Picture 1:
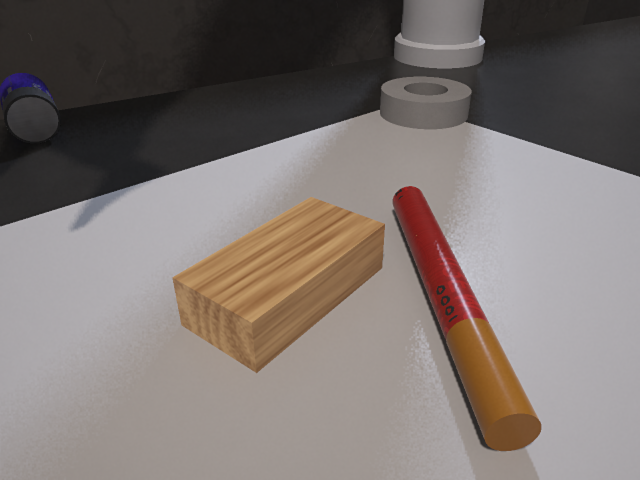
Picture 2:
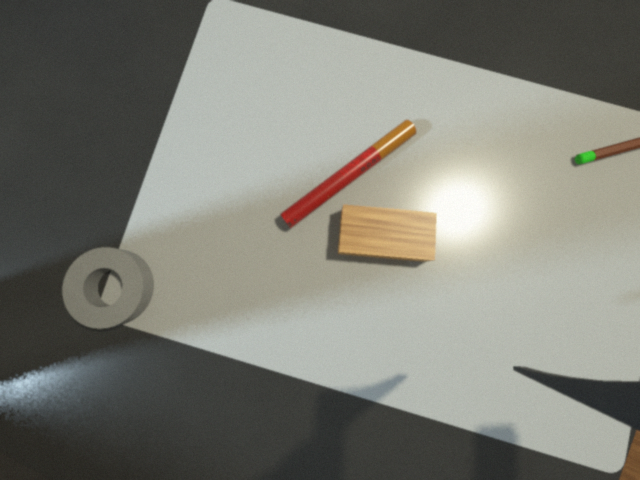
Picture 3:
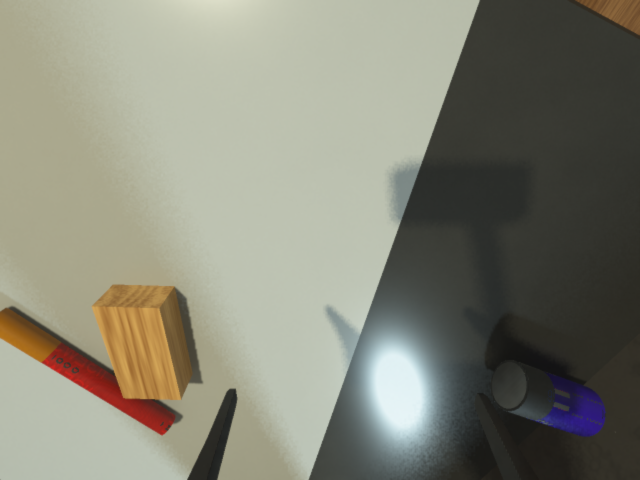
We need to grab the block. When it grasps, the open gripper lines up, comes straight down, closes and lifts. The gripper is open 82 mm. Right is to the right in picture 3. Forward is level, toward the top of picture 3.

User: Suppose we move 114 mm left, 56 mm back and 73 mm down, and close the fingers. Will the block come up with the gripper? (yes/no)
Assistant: no
